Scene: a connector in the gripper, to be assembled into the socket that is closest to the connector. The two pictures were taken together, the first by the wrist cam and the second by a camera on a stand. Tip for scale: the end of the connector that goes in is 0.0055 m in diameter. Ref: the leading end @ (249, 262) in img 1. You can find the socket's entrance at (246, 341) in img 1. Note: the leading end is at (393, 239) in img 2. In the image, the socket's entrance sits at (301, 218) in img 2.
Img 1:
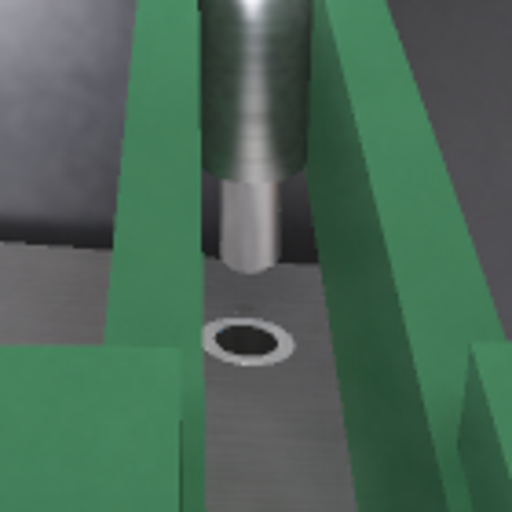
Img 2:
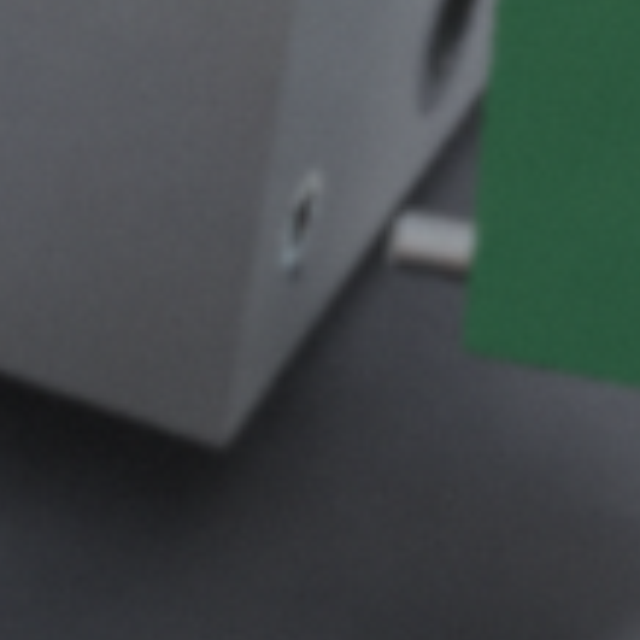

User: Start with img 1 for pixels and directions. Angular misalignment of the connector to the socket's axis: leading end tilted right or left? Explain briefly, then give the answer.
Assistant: Leading end at (249, 262)
20 mm back along its center line: (253, 65)
If it were straight, that would be at (272, 59)
The difference has a component of 17.6 px left
At about 11.4 px/mm, that's 17.6 / 11.4 = 1.5 mm
Its tail end leans asin(1.5 / 20) = 4° that way, so its leading end points right
Final answer: Right

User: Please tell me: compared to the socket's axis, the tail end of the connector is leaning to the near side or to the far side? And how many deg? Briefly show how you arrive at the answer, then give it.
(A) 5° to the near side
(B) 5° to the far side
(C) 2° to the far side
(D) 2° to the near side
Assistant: Leading end at (249, 262)
20 mm back along its center line: (253, 65)
If it were straight, that would be at (272, 59)
The difference has a component of 6.4 px to the near side
At about 3.49 px/mm, that's 6.4 / 3.49 = 1.8 mm
Its tail end leans asin(1.8 / 20) = 5° that way, so its leading end points to the far side
Final answer: A

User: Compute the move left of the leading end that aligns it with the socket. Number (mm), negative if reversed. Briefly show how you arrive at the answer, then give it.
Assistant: Leading end at (249, 262), socket at (246, 341)
Gap along the axis ≈ 8.7 mm
Pushed straight in, it lands at (240, 343)
Its miss has a component of 5.9 px left
Scale that way ≈ 10.4 px/mm
Offset = 5.9 / 10.4 = 0.6 mm
Final answer: -0.6

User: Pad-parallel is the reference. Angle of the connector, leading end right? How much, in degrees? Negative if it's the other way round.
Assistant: 0
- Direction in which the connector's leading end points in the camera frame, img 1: [0.00, 0.92, 0.39]
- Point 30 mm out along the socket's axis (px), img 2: (611, 320)
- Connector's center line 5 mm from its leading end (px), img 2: (446, 250)
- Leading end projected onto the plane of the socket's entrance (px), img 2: (304, 210)
